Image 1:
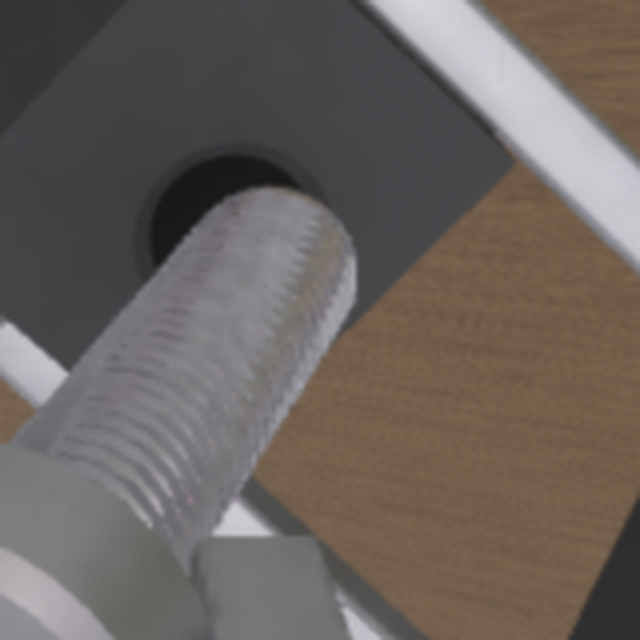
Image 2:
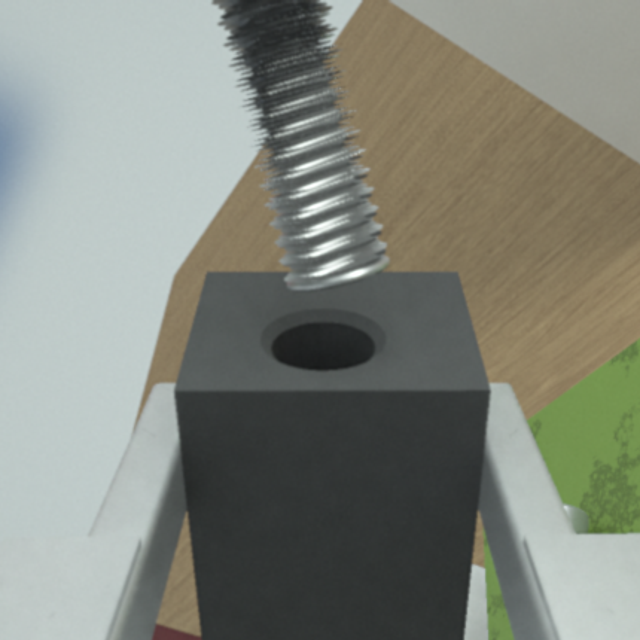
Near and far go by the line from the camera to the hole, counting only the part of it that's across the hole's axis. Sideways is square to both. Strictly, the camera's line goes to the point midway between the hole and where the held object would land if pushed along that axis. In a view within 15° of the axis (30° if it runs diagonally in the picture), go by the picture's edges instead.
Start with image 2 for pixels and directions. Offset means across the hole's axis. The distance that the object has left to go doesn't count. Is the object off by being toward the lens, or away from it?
Toward the lens, 2 mm.
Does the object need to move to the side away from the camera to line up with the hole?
Yes
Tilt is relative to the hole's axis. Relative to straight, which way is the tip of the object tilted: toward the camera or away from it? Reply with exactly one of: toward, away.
toward
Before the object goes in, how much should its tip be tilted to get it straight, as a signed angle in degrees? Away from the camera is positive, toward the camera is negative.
+15°
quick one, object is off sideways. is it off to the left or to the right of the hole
to the right
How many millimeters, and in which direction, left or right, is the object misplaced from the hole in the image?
3 mm, right
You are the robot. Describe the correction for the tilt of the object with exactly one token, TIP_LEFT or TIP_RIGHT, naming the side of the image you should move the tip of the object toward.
TIP_LEFT
